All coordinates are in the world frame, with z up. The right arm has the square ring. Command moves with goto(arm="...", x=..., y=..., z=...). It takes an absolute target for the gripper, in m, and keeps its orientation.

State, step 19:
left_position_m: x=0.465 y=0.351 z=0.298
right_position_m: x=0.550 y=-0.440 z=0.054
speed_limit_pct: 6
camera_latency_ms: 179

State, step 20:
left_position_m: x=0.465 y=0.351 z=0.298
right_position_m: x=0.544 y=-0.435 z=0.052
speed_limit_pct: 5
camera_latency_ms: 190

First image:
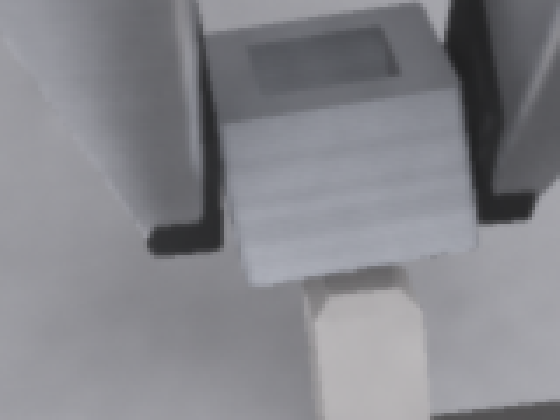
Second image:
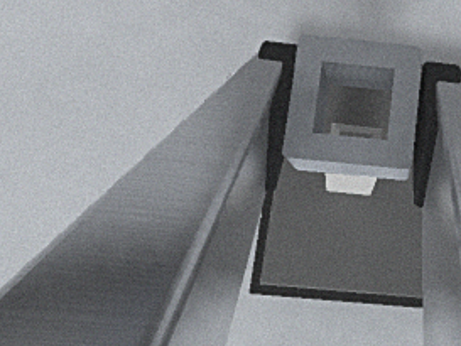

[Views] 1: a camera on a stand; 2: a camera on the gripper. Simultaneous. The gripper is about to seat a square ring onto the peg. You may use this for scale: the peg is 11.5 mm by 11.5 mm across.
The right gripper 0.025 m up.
goto(arm="right", x=0.544, y=-0.435, z=0.077)
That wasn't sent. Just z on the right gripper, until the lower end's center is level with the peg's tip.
goto(arm="right", x=0.544, y=-0.435, z=0.048)
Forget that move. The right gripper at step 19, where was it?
x=0.550 y=-0.440 z=0.054
